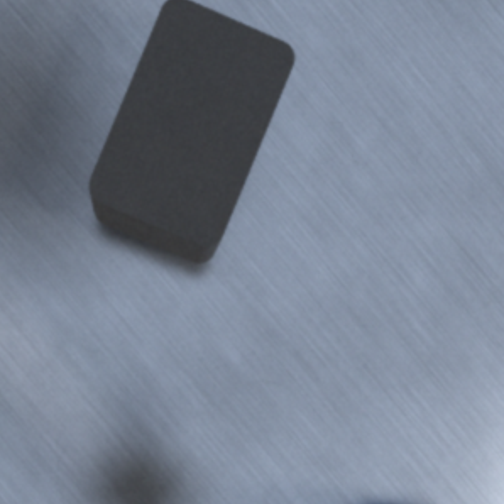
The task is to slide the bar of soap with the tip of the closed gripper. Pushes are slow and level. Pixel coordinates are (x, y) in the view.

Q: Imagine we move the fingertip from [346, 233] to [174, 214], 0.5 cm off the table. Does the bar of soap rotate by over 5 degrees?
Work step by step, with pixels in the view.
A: In the view, it goes mostly left.
The center of mass is at [189, 136]. Projected to the push's height, it's at [188, 145].
The push's line passes below the center of mass.
Pushing left, below the center of mass, turns it clockwise.
Answer: Yes
